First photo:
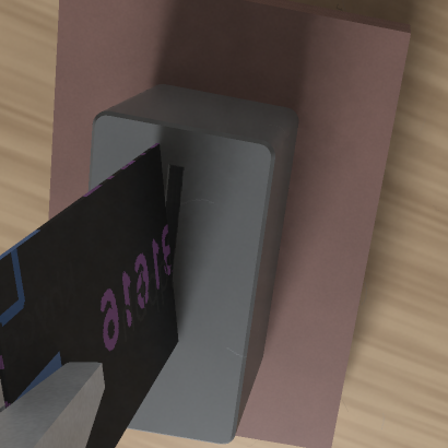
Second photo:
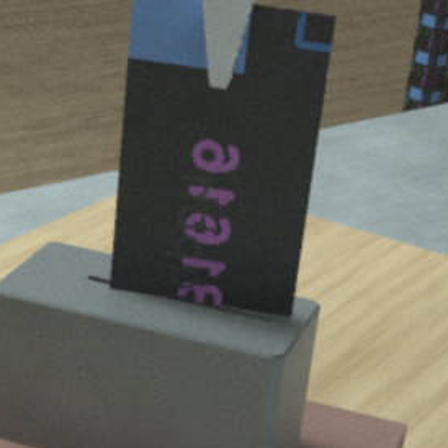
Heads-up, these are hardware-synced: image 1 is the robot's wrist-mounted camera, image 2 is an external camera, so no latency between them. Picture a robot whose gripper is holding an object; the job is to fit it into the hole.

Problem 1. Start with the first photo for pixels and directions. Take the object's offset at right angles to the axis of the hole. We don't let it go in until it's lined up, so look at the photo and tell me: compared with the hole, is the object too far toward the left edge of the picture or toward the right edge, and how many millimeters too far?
Toward the right edge, 1.3 mm

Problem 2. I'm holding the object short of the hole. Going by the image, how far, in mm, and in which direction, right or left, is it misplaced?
1.3 mm, right

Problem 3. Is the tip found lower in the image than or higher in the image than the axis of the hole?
higher

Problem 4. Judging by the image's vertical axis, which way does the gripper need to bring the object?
Down

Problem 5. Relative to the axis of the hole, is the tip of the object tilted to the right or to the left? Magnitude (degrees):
0.0°

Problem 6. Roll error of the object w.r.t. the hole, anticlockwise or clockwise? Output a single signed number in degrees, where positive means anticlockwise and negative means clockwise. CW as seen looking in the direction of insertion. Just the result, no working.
10.6

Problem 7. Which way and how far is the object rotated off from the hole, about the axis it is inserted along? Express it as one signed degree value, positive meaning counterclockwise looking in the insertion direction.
+10.6°
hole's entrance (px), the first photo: (165, 270)
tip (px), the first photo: (168, 246)
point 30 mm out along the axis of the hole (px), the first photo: (127, 318)
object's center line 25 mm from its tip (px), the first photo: (137, 283)
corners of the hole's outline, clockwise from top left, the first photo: (169, 165), (182, 167), (161, 366), (149, 364)
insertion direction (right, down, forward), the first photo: [0.01, -0.33, 0.94]
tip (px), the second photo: (200, 302)
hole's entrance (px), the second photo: (178, 297)
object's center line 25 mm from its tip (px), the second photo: (209, 221)
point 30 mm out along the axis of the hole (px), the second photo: (188, 200)
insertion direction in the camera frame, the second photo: [-0.11, 0.86, 0.50]
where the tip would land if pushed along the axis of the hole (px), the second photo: (200, 302)
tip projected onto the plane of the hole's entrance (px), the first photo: (168, 246)

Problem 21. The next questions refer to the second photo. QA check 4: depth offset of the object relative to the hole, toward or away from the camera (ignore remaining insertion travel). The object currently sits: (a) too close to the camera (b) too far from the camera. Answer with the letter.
a

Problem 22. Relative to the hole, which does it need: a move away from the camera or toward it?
away
